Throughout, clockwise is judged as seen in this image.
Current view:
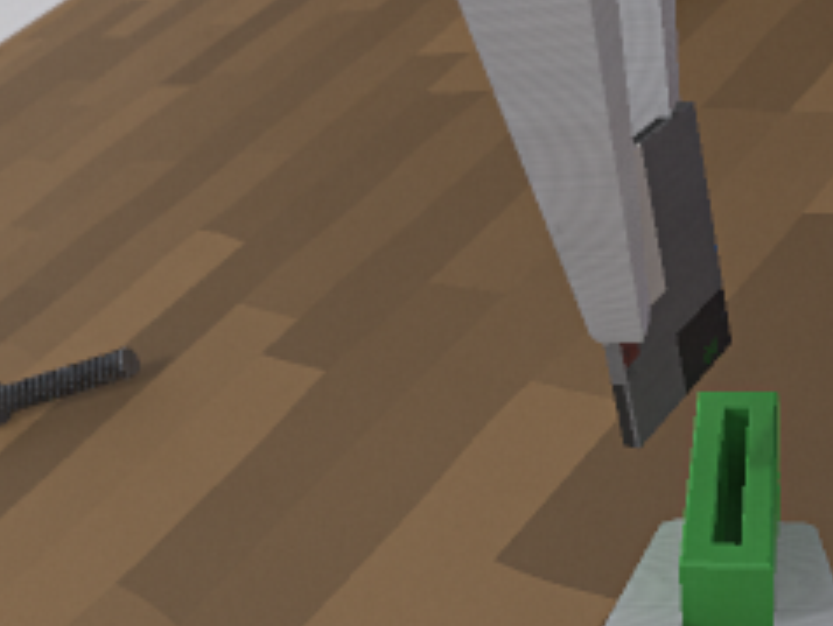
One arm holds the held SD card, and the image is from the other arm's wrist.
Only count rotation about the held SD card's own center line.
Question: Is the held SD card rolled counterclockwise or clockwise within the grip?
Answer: clockwise

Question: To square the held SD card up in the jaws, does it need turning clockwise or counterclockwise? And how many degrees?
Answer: counterclockwise, 17°

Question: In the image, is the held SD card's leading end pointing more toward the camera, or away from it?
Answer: away
